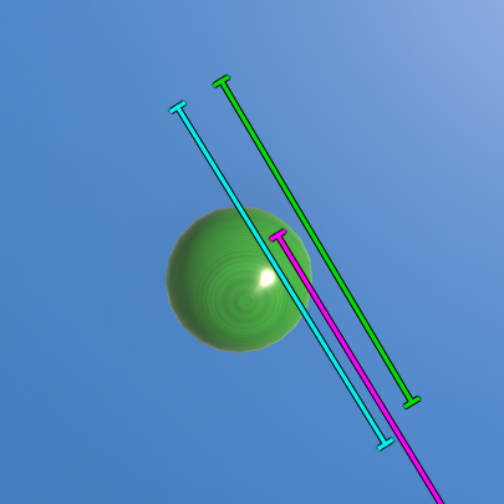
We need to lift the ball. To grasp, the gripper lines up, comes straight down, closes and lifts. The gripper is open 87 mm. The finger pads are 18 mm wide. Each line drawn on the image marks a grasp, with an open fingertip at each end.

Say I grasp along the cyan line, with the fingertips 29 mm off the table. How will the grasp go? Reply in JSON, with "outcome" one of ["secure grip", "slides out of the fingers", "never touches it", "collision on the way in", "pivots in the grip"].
{"outcome": "slides out of the fingers"}
